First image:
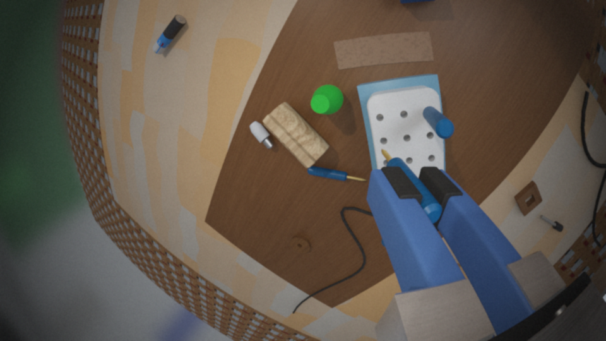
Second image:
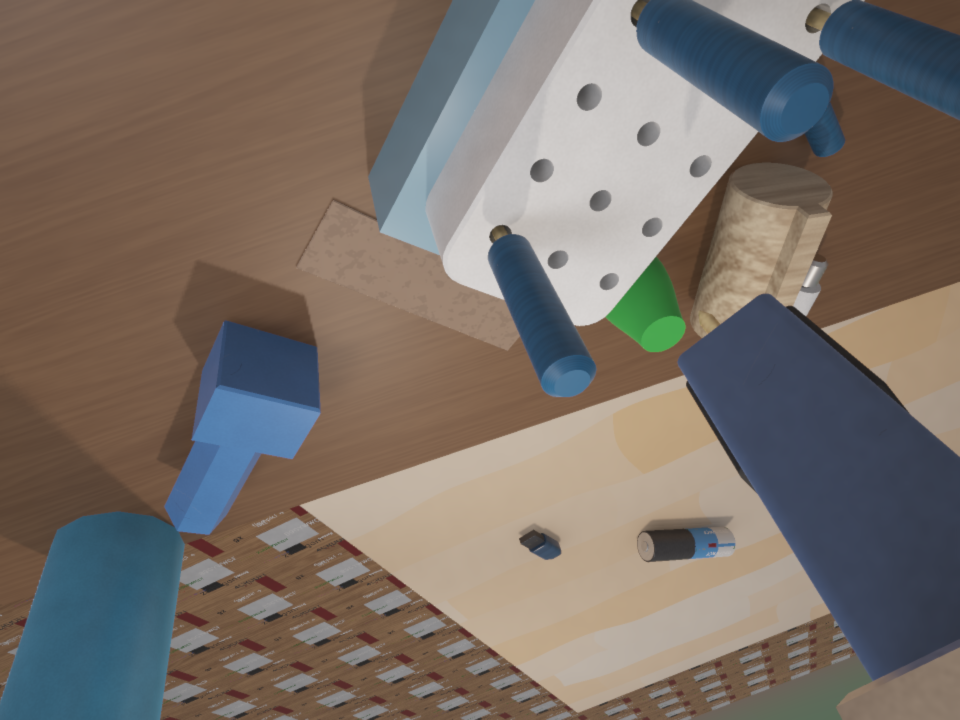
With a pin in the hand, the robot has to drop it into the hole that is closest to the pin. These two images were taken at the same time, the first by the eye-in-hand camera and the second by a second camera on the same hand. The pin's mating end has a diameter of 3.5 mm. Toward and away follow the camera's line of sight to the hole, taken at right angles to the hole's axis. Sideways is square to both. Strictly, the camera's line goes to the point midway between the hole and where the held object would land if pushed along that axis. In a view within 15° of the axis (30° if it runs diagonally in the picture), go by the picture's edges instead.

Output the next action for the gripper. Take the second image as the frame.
Swing the pin's back end 20 degrees away from the viewer, pivoting on its tip. Shift the pin 4.1 mm to the right and 2.0 mm toward the viewer. Then slide it straight in.
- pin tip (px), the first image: (381, 149)
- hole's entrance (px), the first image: (383, 140)
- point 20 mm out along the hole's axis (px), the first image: (383, 149)
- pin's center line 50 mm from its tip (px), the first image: (412, 189)
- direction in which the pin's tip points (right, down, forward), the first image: [0.00, -0.46, 0.89]
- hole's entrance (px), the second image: (652, 227)
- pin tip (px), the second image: (699, 311)
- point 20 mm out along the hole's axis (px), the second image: (686, 268)
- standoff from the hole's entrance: 32.0 mm
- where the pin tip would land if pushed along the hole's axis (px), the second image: (643, 241)
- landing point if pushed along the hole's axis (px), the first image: (382, 135)

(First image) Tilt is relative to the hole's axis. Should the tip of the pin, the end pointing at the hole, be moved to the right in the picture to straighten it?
Yes
